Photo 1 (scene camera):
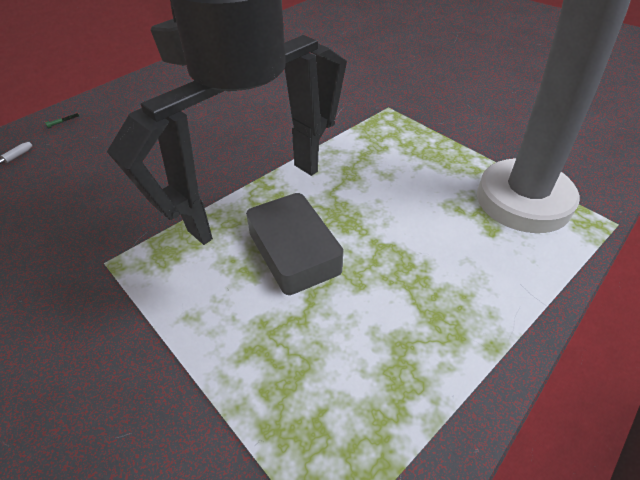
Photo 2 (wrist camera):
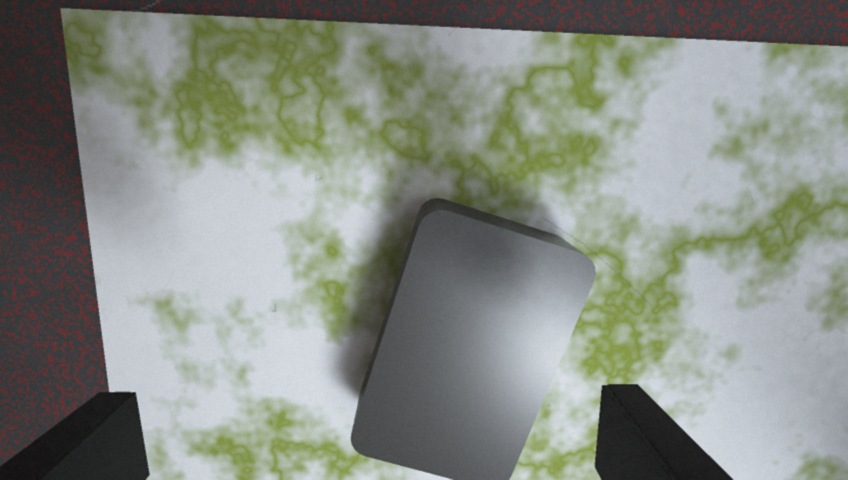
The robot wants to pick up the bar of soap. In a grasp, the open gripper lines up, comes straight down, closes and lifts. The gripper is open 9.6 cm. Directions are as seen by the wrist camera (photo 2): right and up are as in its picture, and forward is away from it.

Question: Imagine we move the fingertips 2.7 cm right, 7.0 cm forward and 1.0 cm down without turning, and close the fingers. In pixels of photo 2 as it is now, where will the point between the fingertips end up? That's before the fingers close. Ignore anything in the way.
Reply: (469, 377)

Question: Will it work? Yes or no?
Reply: Yes
